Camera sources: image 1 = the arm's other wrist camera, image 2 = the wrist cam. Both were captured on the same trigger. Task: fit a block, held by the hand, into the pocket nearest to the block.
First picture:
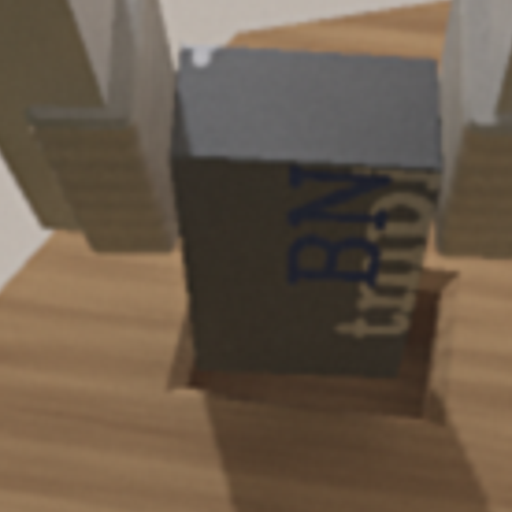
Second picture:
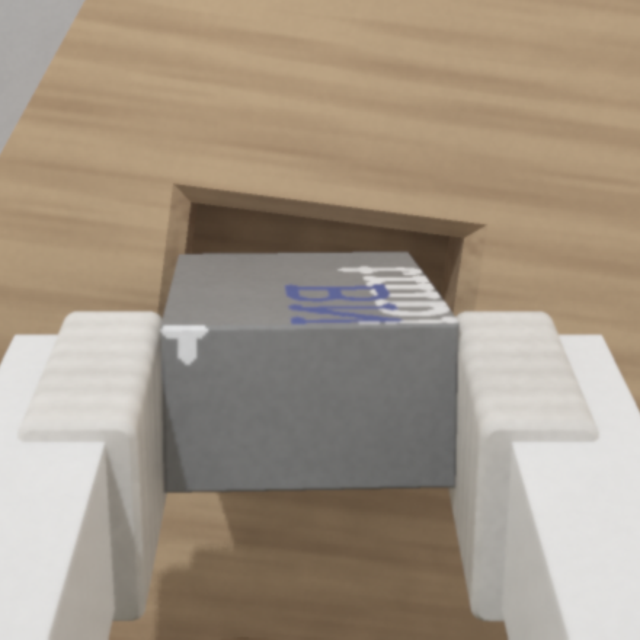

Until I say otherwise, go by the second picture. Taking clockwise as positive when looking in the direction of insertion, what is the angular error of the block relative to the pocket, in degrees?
-8°

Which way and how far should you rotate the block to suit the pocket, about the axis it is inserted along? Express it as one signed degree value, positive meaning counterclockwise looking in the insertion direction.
-8°

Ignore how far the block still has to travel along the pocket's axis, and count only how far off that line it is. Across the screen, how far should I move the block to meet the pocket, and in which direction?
2 mm to the right

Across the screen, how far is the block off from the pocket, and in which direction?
2 mm to the left

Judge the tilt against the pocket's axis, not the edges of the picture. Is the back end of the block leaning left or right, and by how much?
Right, 2°

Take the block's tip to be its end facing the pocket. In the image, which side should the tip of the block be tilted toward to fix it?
Right

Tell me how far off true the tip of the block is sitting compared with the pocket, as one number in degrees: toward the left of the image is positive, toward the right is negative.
2°
